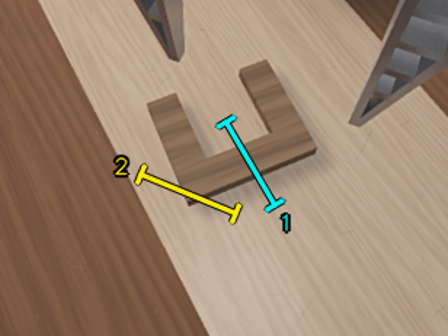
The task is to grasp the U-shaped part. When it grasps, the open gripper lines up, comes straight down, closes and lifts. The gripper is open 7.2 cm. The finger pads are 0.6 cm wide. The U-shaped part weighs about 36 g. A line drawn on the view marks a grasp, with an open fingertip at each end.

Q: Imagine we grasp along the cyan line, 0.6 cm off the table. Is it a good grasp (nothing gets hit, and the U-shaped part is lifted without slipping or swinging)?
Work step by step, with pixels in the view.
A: Open fingertips: [226, 122] and [274, 205]
Way in: clear.
The fingers overlap it by 0.6 cm from their tips.
Width at the pads: 2.3 cm
Once gripped, the pads press on it head-on.
Weight: about 36 g
Center of mass: [233, 136], 2.3 cm horizontally from the middle of where it's gripped
The pads can hold that.
Answer: Yes.
